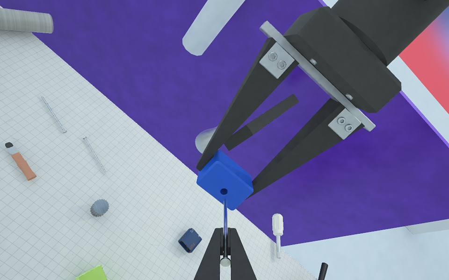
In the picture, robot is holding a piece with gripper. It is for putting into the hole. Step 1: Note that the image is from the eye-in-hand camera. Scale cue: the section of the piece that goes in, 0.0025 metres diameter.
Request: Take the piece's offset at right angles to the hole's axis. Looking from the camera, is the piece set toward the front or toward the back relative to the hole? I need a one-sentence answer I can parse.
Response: It is set toward the back.
